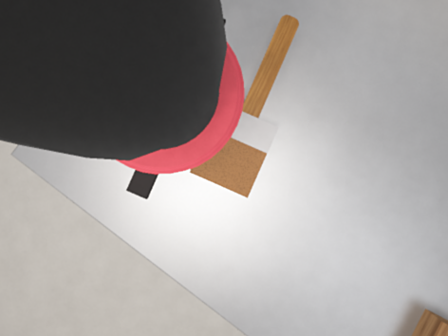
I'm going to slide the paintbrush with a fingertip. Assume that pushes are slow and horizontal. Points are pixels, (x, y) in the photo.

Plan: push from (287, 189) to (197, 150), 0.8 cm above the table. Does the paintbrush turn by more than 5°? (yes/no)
yes
